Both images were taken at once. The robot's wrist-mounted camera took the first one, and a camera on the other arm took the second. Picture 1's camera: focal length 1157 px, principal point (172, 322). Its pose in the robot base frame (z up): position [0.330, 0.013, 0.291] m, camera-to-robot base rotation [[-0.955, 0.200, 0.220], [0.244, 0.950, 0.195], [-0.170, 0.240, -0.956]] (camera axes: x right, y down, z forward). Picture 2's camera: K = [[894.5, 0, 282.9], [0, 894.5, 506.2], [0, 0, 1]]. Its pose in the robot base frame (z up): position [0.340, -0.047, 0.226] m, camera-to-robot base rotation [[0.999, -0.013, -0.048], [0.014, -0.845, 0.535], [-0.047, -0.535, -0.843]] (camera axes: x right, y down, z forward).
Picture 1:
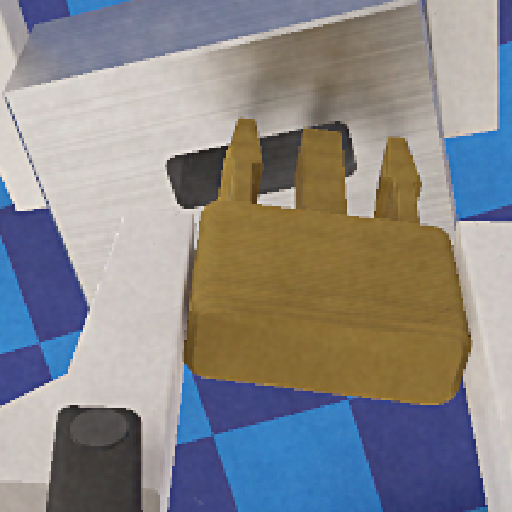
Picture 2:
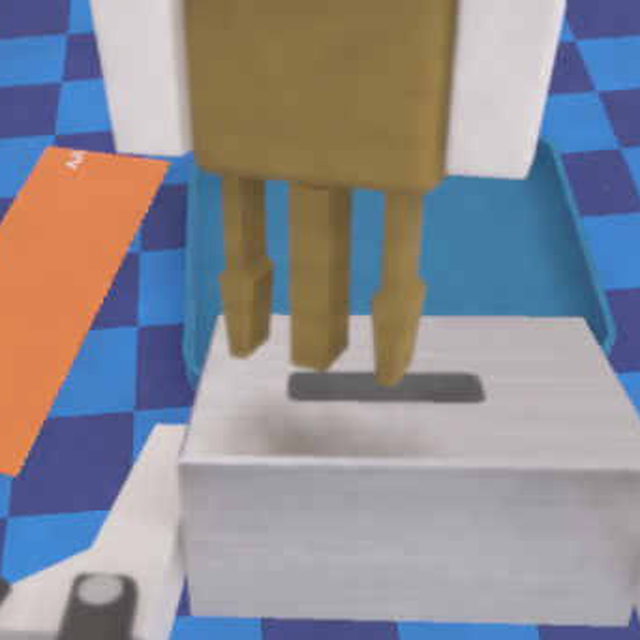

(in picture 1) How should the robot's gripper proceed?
Turn the gripped clip 21 degrees counterclockwise, as seen from its rear end. Shift the gripped clip 7 mm left and 5 mm away from the camera. Then push it straight in.
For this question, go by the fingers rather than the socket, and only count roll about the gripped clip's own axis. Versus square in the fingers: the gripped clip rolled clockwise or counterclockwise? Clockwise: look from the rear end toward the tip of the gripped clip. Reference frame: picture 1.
clockwise
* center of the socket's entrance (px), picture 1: (260, 166)
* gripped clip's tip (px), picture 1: (317, 153)
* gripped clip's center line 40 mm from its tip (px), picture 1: (325, 350)
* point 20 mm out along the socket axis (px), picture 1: (256, 249)
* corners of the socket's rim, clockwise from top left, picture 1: (162, 158), (347, 119), (359, 175), (179, 211)
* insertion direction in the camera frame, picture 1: [0.09, -0.60, 0.80]
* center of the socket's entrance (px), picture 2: (384, 386)
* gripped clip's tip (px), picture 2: (319, 359)
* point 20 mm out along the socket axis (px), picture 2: (393, 227)
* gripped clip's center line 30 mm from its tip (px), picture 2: (322, 87)
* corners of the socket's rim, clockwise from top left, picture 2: (288, 371), (479, 373), (487, 403), (285, 401)
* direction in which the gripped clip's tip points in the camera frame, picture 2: [0.02, 0.82, 0.57]
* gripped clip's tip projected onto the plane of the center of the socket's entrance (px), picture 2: (319, 397)
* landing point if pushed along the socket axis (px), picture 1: (316, 134)
